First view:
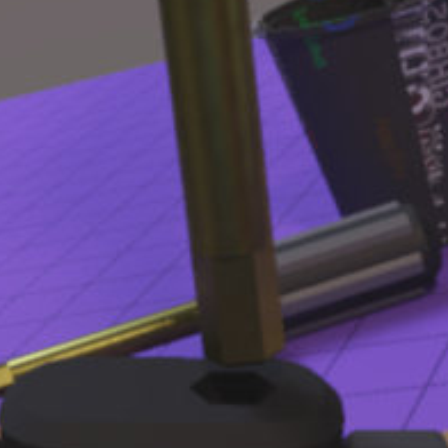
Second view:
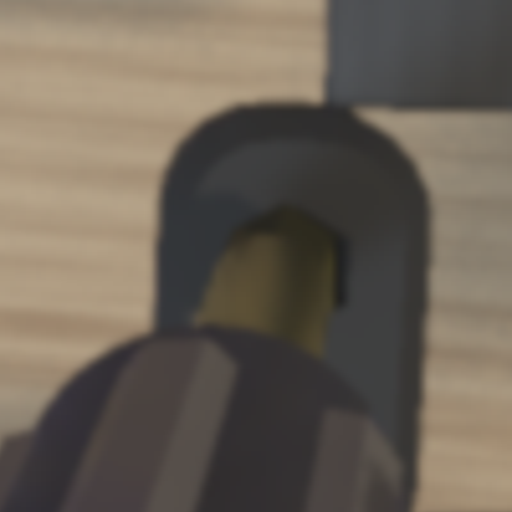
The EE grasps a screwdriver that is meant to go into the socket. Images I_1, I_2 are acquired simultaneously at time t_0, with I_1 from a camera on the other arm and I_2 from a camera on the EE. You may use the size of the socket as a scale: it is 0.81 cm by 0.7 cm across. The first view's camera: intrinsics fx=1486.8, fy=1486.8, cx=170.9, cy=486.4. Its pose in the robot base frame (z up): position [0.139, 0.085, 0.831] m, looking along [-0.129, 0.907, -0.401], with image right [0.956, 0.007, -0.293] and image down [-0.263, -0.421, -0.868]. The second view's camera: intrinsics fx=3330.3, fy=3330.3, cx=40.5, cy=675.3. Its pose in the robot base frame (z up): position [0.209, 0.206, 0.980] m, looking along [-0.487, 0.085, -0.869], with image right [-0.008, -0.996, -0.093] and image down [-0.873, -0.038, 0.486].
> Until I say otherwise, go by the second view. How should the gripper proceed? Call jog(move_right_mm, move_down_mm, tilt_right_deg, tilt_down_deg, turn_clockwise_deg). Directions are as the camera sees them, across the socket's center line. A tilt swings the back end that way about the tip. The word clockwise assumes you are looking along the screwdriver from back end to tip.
jog(0.9, 1.0, 6, -7, -1)
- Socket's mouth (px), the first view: (233, 388)
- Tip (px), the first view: (244, 356)
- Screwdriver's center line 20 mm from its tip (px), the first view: (218, 129)
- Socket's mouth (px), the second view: (293, 270)
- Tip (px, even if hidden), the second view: (282, 258)
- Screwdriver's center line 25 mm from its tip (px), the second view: (253, 356)
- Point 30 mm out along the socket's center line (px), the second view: (321, 322)
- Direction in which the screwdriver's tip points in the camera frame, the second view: [0.13, -0.33, 0.93]
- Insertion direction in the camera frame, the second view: [0.02, -0.21, 0.98]
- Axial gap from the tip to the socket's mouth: 2.7 mm
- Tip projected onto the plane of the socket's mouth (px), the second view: (280, 254)
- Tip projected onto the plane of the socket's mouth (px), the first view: (244, 383)
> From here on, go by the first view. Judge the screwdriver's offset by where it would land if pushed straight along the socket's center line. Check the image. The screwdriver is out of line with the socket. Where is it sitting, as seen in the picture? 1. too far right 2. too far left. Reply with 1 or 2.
1
